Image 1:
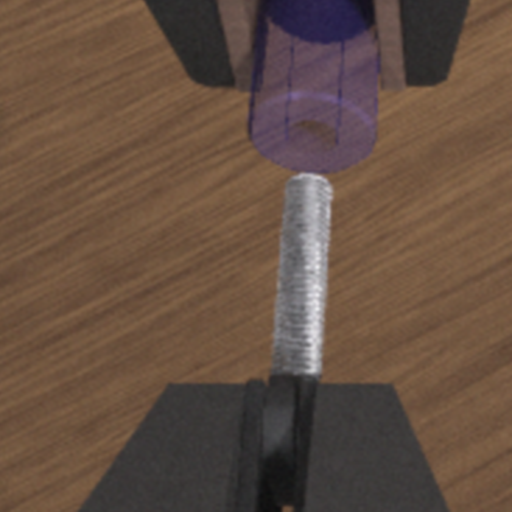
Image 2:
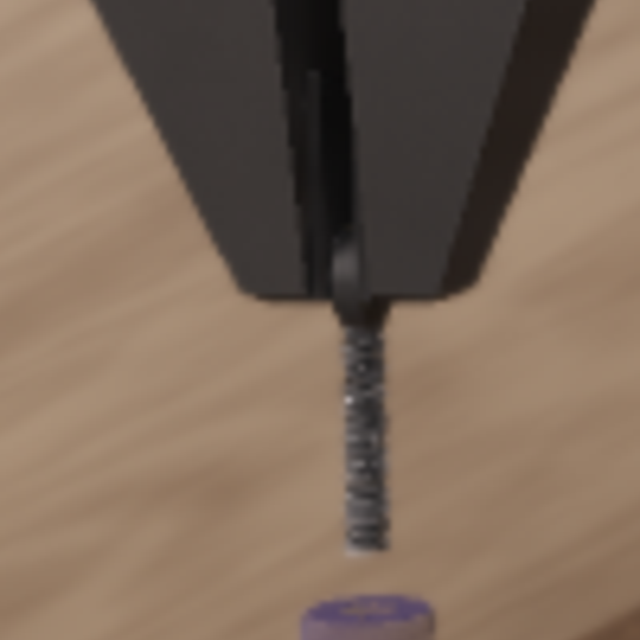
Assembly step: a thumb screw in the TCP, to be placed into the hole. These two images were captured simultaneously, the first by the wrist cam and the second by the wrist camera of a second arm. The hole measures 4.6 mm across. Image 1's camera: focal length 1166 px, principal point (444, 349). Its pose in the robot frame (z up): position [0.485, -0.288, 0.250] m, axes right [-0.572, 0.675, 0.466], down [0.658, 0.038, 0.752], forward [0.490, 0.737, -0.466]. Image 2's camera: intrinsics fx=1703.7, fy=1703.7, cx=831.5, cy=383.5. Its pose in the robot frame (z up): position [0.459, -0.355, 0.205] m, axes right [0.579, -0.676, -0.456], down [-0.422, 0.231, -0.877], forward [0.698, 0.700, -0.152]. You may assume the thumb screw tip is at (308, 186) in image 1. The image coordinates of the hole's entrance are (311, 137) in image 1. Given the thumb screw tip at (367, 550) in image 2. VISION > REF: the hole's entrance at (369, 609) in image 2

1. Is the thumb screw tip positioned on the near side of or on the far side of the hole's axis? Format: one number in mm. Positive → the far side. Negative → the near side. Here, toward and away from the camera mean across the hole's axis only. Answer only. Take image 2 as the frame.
0.0
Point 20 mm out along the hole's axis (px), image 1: (298, 340)
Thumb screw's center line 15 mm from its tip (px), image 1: (298, 342)
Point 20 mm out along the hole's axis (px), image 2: (364, 376)
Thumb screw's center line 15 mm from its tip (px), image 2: (364, 374)
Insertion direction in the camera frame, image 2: [-0.01, 0.99, 0.11]
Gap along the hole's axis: 5.2 mm
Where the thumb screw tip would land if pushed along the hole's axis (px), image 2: (369, 609)
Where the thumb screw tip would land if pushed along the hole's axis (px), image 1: (311, 137)
